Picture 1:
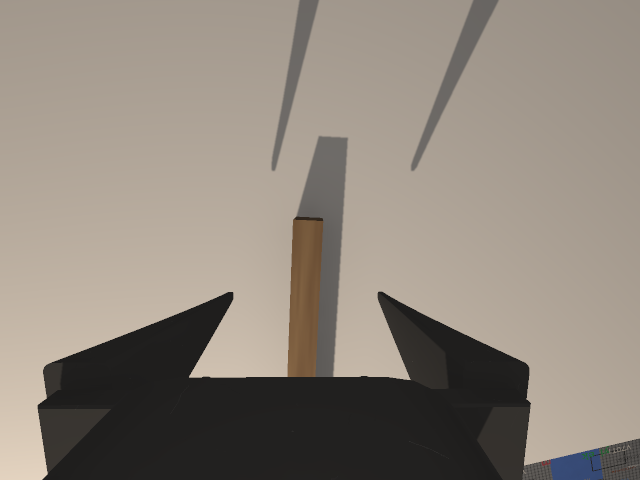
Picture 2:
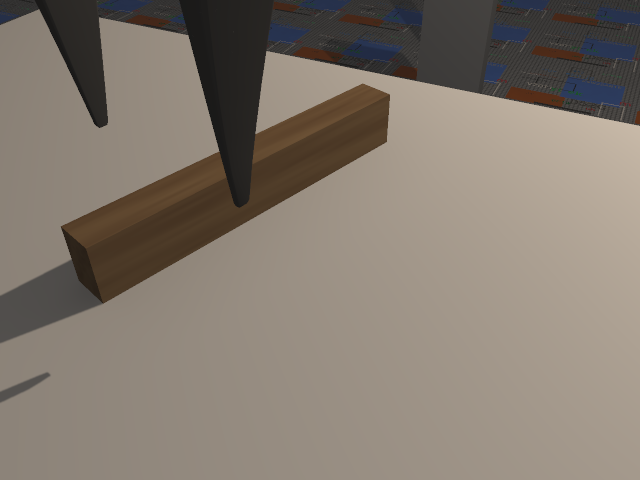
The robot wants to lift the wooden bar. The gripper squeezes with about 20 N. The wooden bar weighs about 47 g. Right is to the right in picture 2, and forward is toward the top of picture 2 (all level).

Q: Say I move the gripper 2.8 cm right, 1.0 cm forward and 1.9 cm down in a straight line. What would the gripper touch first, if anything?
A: Nothing
